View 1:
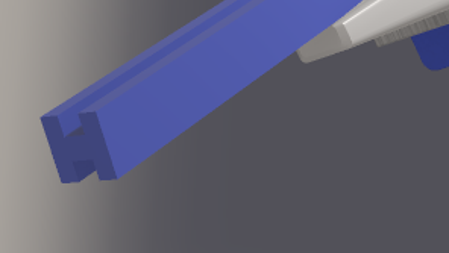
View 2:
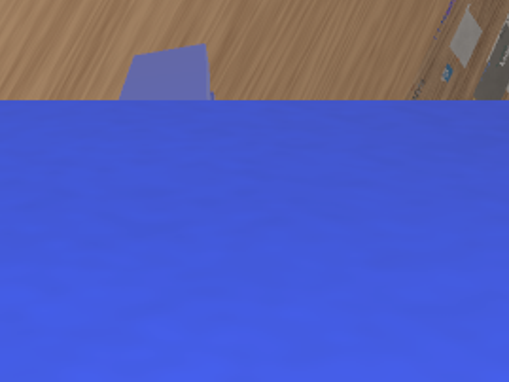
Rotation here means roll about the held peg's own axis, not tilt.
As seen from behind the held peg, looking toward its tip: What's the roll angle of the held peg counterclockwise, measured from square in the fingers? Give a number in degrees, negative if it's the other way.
10

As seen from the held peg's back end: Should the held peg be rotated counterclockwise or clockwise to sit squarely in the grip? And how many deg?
clockwise, 10°

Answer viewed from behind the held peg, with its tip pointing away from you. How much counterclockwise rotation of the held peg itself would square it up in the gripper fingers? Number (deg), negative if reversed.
-10

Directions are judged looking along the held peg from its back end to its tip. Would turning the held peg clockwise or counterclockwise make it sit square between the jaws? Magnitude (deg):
clockwise, 10°
